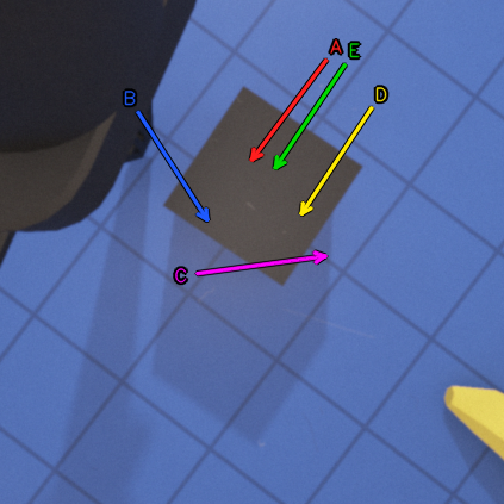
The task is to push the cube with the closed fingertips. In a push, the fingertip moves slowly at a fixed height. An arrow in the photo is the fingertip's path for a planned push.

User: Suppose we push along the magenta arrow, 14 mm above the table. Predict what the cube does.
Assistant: It slides, and turns counterclockwise by about 35° (seen from above).
